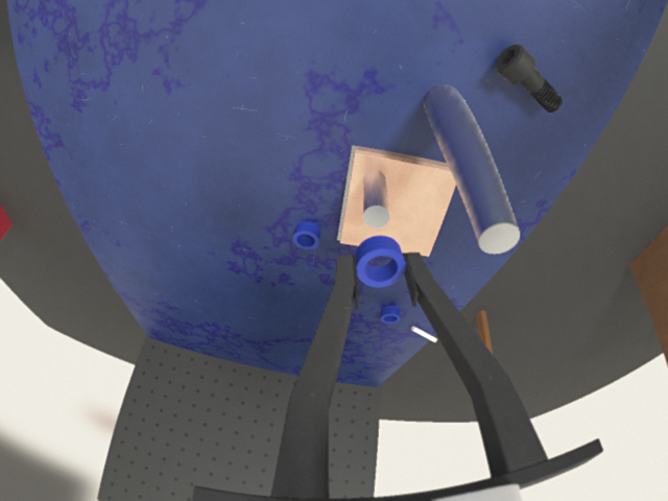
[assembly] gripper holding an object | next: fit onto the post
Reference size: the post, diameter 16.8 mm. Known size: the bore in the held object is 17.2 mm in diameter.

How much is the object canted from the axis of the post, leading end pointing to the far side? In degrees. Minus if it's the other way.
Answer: 3
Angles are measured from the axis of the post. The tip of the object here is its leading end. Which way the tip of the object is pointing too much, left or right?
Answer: It points too much to the left.
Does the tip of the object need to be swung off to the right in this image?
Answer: Yes.
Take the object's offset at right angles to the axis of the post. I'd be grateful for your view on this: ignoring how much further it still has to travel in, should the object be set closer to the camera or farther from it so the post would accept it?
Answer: closer
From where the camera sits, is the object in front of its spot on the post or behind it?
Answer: behind
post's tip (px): [376, 217]
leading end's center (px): [378, 254]
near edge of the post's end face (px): [375, 205]
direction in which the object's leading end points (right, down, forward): [-0.01, -0.57, 0.82]
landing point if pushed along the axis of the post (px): [377, 220]
